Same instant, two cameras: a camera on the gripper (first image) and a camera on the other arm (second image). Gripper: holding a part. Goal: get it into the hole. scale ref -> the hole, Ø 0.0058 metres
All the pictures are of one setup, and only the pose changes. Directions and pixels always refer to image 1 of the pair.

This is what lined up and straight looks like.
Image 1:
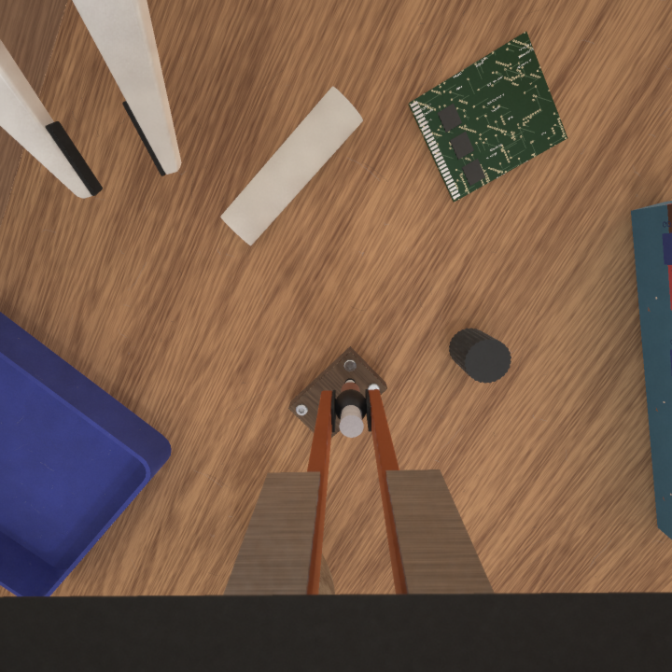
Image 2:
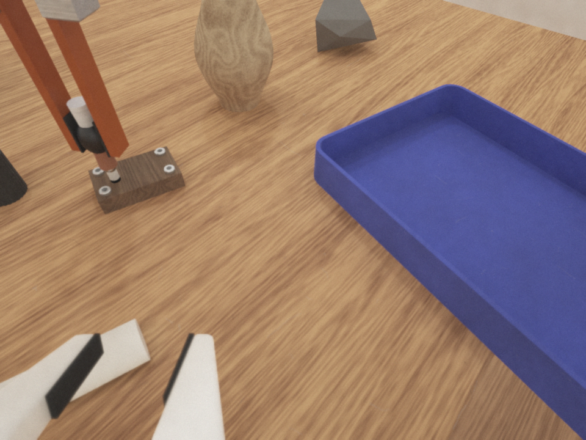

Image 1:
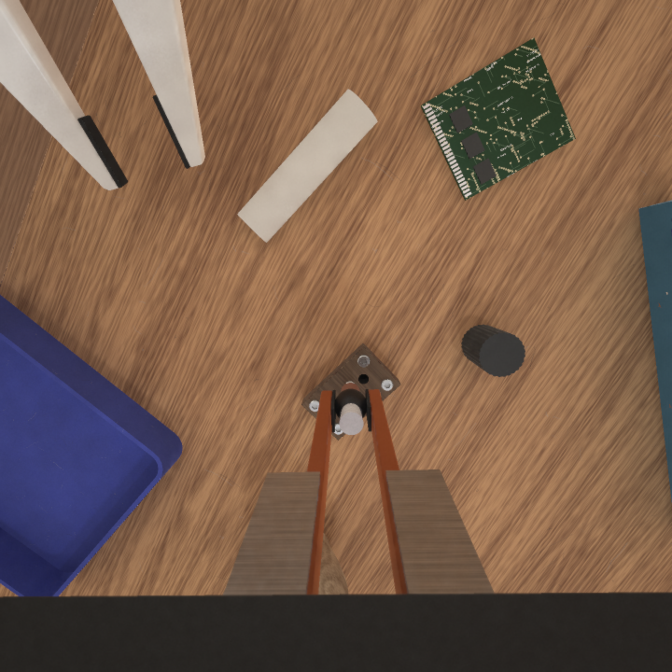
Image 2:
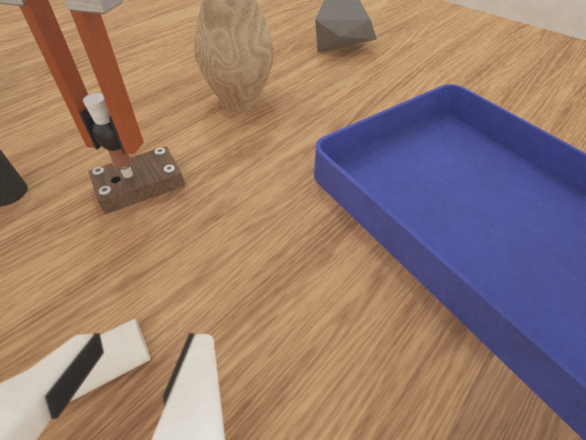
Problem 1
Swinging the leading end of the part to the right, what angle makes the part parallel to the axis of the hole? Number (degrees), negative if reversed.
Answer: 0.0

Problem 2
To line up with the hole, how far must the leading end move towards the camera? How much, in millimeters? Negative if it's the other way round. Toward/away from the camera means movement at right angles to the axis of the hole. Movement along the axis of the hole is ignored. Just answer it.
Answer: 2.3

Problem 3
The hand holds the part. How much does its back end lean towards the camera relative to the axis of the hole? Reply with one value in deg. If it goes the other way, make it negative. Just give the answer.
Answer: 0.0

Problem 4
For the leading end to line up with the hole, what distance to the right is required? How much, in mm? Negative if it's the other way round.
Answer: 7.6
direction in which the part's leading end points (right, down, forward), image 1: [0.03, -0.17, 0.98]

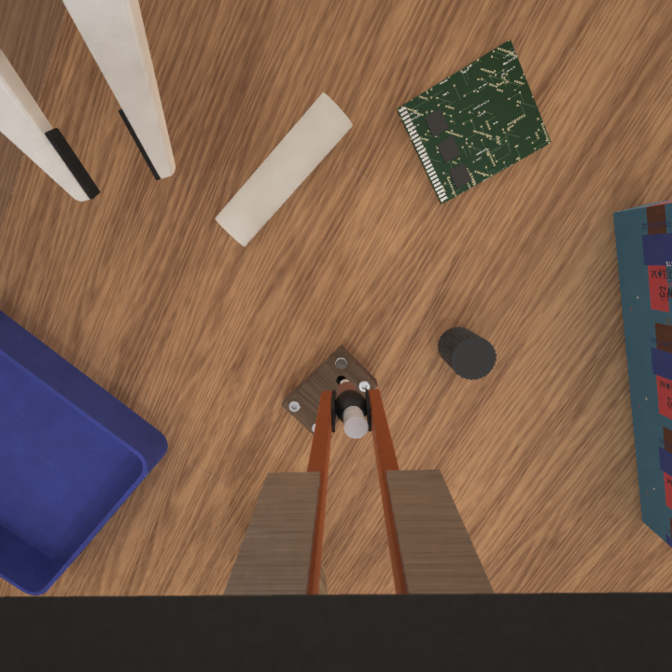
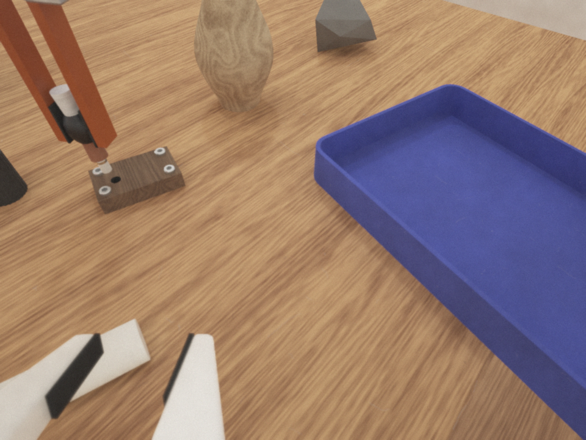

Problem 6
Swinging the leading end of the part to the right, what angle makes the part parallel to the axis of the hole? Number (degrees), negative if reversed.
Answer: 5.5

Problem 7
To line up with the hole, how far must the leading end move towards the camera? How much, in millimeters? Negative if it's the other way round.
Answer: -0.7

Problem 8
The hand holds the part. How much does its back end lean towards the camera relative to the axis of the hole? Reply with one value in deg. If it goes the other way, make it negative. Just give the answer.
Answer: -1.0

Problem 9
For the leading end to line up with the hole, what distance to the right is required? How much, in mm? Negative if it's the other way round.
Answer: -2.1
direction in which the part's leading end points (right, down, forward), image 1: [-0.07, -0.23, 0.97]
